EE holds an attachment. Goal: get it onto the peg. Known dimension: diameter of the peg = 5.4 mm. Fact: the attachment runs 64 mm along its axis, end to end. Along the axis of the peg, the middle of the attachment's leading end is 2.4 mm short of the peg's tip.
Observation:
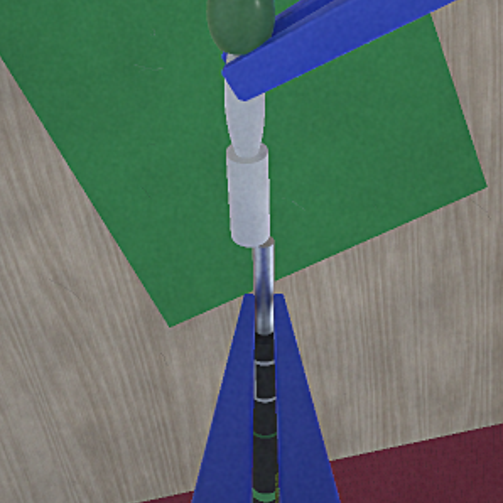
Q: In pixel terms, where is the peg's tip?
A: (263,241)
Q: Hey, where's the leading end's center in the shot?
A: (250,234)
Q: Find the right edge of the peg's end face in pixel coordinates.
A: (274,240)
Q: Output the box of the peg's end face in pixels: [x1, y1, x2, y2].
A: [252, 234, 274, 247]
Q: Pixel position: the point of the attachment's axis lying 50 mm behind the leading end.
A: (242,48)
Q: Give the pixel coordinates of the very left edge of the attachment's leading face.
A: (231,234)
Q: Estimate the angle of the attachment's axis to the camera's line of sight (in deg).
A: 47.7 degrees
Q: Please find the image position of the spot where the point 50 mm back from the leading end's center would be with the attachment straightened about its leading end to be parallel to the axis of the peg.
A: (246,37)
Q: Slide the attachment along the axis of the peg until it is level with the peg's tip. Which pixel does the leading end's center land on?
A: (250,242)
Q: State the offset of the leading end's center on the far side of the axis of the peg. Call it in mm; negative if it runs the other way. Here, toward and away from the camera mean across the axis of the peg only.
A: -0.6
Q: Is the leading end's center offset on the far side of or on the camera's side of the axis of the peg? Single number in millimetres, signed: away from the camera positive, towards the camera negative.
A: -0.6
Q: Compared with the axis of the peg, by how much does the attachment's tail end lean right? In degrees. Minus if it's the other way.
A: -1.0
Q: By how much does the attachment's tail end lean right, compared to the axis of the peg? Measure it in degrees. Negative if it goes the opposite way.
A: -1.0
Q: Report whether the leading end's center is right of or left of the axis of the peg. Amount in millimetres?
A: left, 3.1 mm
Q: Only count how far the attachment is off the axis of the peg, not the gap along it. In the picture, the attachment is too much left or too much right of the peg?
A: Too much left
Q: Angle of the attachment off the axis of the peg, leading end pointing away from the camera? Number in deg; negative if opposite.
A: +7.2
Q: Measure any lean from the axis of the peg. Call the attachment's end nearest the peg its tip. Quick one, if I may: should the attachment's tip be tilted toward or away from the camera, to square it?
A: Toward
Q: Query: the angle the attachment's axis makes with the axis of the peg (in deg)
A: 7.2 degrees
